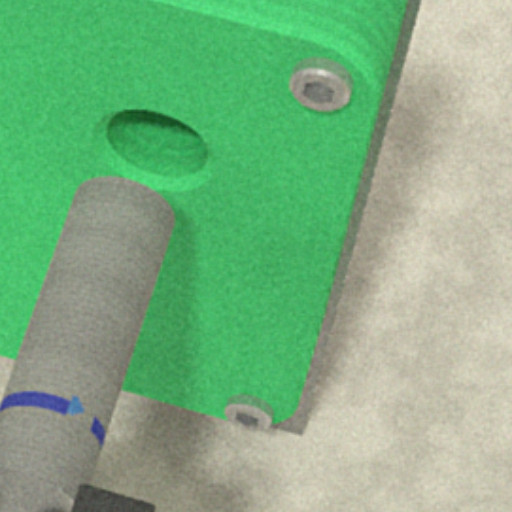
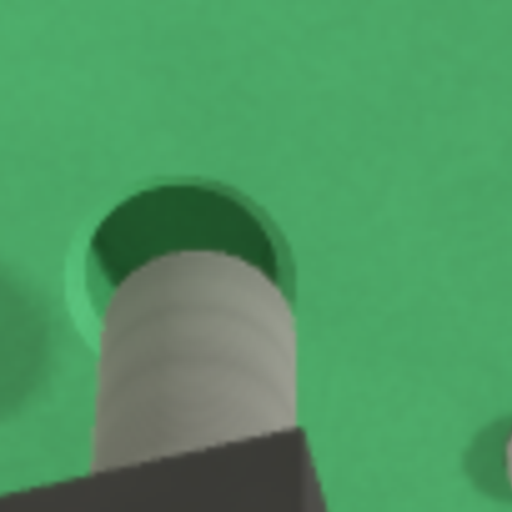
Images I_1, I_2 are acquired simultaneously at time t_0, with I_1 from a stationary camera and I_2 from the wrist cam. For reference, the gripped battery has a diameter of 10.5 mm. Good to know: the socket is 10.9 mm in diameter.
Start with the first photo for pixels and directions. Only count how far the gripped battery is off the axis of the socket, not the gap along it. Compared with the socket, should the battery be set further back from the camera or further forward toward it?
Further back
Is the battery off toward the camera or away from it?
toward
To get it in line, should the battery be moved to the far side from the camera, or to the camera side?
To the far side from the camera, 1.3 mm.
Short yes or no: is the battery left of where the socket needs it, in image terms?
Yes
